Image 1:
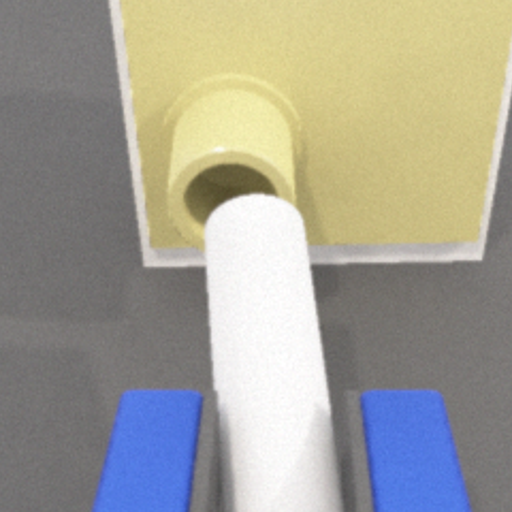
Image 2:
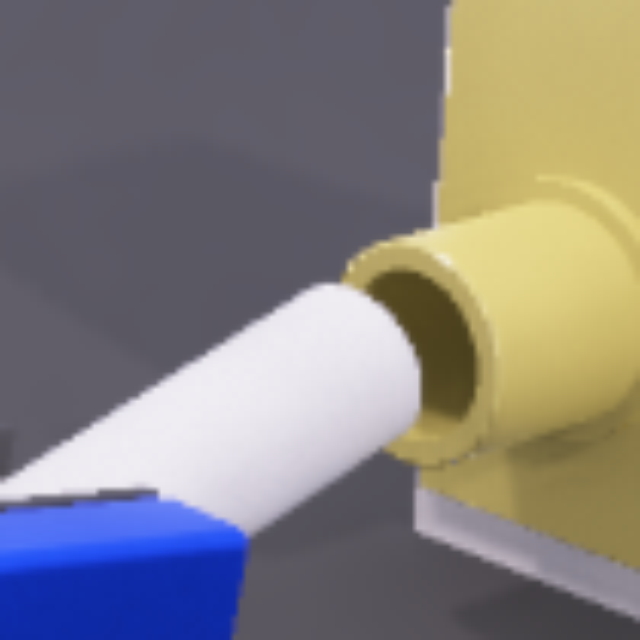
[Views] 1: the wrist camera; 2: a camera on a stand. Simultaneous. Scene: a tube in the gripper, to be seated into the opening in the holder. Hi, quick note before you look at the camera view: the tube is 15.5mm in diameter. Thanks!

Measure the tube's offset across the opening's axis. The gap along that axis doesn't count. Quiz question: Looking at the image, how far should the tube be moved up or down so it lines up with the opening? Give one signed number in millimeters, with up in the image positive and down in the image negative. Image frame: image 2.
-0.8 mm
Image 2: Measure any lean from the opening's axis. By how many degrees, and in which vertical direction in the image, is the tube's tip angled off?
12° up
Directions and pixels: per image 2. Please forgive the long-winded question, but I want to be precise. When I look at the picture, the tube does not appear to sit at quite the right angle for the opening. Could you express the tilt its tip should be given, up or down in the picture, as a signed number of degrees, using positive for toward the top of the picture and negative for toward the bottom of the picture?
-12°
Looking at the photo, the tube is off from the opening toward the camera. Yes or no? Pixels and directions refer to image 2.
Yes
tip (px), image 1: (254, 231)
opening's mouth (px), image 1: (231, 206)
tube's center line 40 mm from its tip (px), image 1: (276, 451)
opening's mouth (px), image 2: (411, 355)
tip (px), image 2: (354, 363)
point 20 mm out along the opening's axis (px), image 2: (259, 401)
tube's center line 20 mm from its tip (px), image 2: (207, 458)
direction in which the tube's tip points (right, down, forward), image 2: [0.67, -0.43, 0.60]
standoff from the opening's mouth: 12.1 mm
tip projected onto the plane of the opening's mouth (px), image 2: (444, 336)
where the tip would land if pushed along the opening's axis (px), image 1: (253, 190)
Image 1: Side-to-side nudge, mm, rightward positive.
-3.8 mm
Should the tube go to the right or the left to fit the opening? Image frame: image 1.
It should go to the left.
